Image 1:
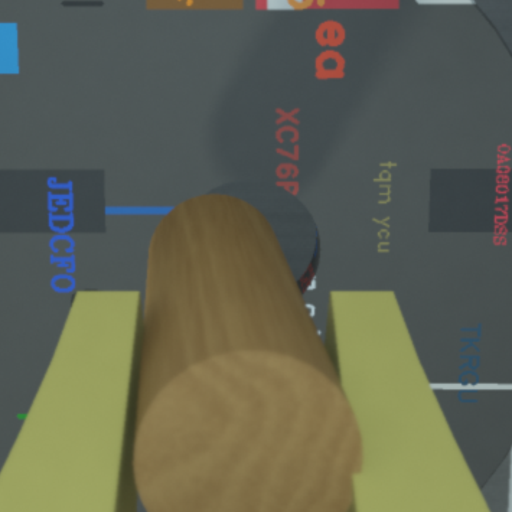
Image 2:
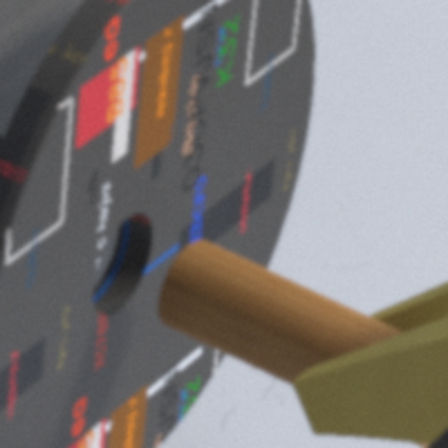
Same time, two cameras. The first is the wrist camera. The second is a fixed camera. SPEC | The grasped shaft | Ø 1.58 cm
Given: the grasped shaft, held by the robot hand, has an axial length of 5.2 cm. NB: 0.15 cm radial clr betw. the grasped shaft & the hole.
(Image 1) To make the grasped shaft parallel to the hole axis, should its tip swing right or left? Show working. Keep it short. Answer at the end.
Tip at (213, 258)
50 mm back along its center line: (246, 445)
If it were straight, that would be at (199, 455)
The difference has a component of 46.7 px right
At about 14.16 px/mm, that's 46.7 / 14.16 = 3.3 mm
Its tail end leans asin(3.3 / 50) = 4° that way, so its tip points left
Final answer: right

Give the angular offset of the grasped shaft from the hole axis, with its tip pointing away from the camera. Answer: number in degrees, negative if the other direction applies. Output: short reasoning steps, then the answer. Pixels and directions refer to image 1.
If it were straight, the grasped shaft would be seen about 16° from end-on
It's seen about 16° from end-on
Its tail end leans 16 - 16 = 0°
Final answer: 0

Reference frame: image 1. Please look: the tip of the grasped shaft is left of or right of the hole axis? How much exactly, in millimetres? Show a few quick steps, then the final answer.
Tip at (213, 258), hole at (248, 249)
Gap along the axis ≈ 9.9 mm
Pushed straight in, it lands at (215, 236)
Its miss has a component of 33.4 px left
Scale that way ≈ 7.7 px/mm
Offset = 33.4 / 7.7 = 4.3 mm
Final answer: 4.3 mm left

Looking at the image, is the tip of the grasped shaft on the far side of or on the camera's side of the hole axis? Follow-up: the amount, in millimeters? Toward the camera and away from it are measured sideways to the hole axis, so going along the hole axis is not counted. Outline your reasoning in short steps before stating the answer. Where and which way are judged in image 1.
Image 1: tip at (213, 258), hole at (248, 249)
Image 2: tip at (185, 283), hole at (122, 264)
Let g be the gap along the axis, d the offset away from image 1's camera, and s the offset to the right in image 1
s ≈ -4.3 mm
In image 1 it looks 0.8 mm out along the axis: 0.27 g + 0.96 d + 0.06 s = 0.8
In image 2 it looks 10.9 mm out along the axis: 0.91 g - 0.24 d - 0.34 s = 10.9
Solving: g = 9.9 mm, d = -1.7 mm
Final answer: 1.7 mm to the camera's side
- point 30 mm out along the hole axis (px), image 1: (253, 330)
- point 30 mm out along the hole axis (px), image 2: (276, 327)
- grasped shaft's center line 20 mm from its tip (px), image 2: (283, 329)
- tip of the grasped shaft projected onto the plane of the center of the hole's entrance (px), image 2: (135, 262)

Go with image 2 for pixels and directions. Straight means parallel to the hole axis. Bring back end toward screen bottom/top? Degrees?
Toward screen top, 3°

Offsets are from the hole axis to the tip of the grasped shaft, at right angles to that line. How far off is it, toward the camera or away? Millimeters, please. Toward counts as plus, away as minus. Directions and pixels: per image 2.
-4.5 mm

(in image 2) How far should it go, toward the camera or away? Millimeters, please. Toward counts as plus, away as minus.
+4.5 mm
